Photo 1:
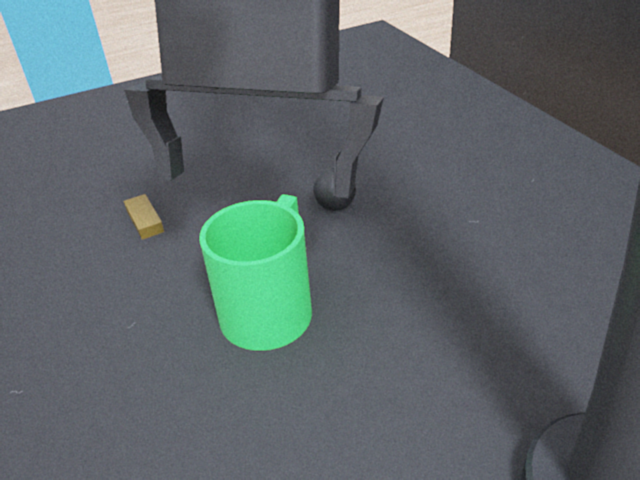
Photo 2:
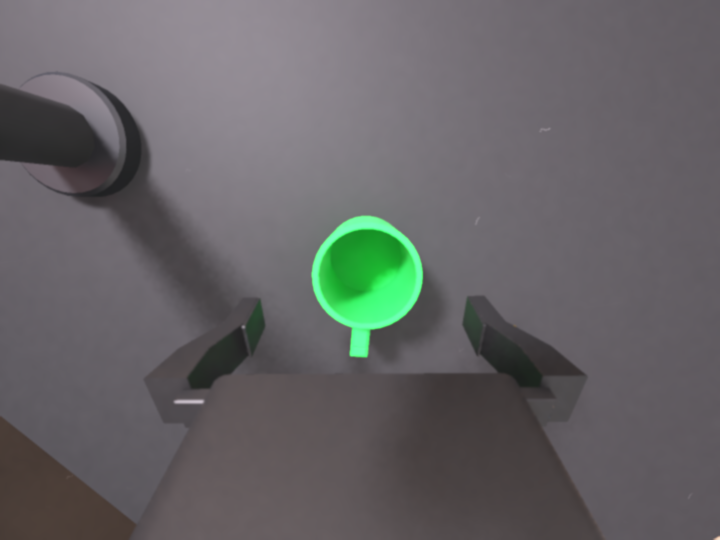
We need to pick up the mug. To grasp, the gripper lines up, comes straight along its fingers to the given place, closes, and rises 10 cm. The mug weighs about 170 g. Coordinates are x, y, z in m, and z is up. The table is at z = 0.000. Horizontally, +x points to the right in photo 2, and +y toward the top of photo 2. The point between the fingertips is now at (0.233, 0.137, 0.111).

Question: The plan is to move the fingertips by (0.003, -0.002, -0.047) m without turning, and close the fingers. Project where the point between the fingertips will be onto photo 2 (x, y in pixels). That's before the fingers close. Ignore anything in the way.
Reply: (367, 290)

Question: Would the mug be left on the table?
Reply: No
